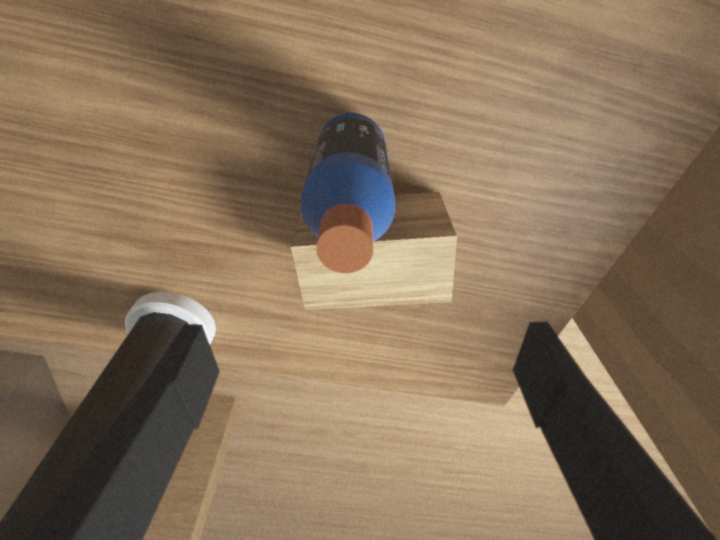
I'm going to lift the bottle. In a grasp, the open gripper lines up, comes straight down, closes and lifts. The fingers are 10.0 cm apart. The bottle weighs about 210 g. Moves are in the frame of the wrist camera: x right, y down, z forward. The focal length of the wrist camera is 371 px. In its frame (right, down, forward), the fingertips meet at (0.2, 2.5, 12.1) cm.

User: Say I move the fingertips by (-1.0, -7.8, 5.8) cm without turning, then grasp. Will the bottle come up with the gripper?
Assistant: No

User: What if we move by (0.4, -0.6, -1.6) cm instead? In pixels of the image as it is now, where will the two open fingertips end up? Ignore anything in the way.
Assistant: (203, 339) and (559, 337)

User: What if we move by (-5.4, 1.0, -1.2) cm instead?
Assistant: (13, 392) and (353, 391)

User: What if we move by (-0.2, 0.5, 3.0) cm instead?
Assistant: (235, 345) and (482, 343)

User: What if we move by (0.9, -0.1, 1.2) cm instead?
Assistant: (250, 339) and (531, 338)

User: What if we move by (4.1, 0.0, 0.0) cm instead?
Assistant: (339, 348) and (648, 347)

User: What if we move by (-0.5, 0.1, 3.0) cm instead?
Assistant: (229, 336) and (475, 334)

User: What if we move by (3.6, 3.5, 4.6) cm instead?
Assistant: (332, 405) and (555, 404)
